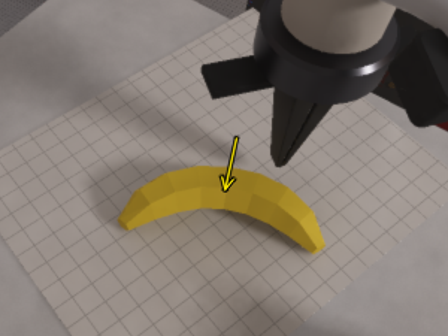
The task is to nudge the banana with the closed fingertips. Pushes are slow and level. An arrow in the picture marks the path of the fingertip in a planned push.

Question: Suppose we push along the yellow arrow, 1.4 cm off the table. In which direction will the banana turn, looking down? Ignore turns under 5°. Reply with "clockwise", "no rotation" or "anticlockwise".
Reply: no rotation
